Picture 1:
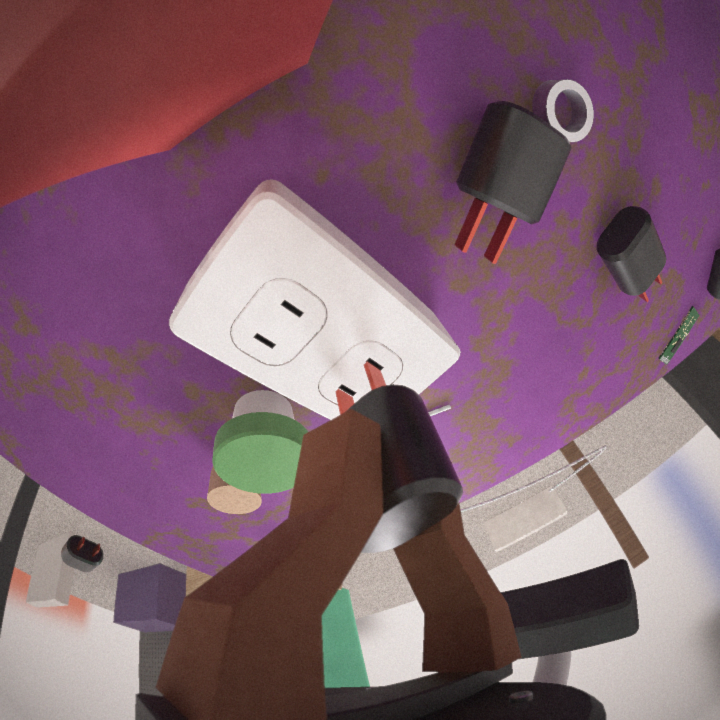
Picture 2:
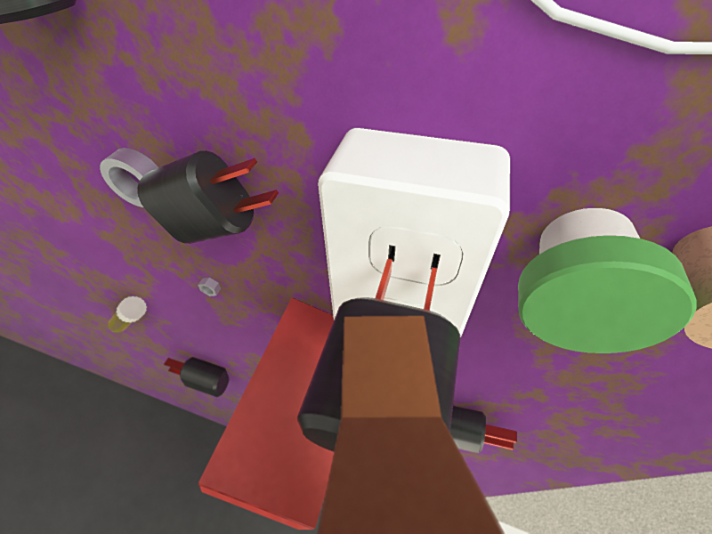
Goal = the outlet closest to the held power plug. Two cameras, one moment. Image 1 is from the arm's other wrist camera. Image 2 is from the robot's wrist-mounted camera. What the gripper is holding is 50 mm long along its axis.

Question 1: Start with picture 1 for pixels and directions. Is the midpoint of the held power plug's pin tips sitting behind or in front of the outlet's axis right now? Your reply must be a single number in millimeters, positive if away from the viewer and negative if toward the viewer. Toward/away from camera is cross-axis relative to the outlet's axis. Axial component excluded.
-1.7
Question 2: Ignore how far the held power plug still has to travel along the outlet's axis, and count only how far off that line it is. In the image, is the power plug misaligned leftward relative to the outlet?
Yes
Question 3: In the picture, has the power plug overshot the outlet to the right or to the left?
It has overshot to the left.
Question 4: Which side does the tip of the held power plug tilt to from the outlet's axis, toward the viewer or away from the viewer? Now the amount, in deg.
away, 1°
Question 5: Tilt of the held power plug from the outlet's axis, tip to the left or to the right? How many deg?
right, 1°
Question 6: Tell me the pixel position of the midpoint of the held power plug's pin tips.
(357, 380)
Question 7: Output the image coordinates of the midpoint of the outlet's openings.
(360, 377)
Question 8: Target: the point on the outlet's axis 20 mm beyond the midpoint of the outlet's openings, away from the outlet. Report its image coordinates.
(375, 423)
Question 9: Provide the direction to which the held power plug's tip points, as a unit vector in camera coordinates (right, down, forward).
[-0.18, -0.58, 0.79]
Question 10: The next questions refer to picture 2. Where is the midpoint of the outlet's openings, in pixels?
(413, 257)
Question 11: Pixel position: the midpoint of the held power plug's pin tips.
(411, 269)
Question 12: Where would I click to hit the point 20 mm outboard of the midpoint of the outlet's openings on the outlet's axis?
(399, 313)
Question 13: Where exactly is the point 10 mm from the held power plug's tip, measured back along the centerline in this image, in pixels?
(404, 297)
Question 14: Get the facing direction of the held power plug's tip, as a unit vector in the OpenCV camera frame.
[0.28, -0.73, 0.62]
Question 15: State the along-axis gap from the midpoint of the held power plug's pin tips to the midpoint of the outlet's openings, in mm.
2.8 mm
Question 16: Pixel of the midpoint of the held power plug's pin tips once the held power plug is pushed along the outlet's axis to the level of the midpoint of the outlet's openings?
(412, 262)
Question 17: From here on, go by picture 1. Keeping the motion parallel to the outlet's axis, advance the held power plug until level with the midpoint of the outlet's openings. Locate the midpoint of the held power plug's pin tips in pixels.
(356, 374)
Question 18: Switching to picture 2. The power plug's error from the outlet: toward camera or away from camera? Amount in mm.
Away from camera, 2.1 mm.
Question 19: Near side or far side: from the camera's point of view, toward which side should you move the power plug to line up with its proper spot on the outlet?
Near side
